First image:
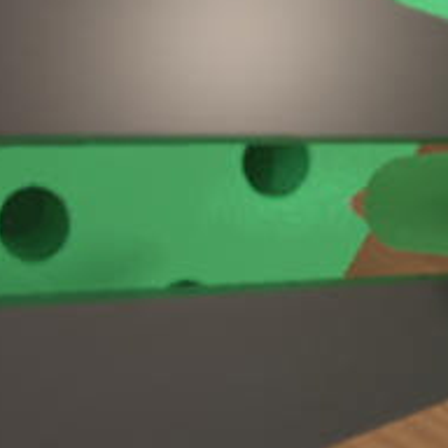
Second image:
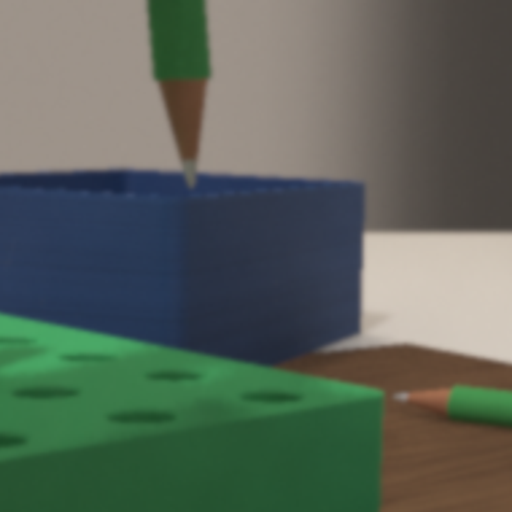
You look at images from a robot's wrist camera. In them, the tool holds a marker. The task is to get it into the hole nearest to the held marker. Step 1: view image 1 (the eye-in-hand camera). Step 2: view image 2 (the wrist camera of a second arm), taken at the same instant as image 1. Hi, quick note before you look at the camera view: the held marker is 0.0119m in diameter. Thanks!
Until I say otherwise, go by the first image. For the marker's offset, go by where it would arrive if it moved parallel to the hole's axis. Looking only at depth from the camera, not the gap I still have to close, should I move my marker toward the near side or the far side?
Toward the far side.
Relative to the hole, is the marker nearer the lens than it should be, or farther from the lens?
Nearer
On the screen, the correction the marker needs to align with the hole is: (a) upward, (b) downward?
(a) upward
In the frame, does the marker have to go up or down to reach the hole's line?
It has to go up in the frame.
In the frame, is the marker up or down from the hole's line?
It's down from the line in the frame.
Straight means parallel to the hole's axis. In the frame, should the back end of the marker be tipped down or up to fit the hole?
down
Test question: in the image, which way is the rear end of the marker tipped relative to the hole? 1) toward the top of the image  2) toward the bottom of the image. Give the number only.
1
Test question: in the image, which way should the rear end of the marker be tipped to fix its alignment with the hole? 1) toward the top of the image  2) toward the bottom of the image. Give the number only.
2
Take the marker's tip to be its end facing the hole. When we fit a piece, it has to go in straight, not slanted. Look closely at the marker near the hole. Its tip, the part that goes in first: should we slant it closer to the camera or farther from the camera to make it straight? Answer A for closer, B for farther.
A
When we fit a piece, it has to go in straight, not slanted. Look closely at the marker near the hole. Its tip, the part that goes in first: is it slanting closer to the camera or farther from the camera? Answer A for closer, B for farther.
B
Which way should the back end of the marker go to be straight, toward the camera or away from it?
Away from the camera, by 3.1°.
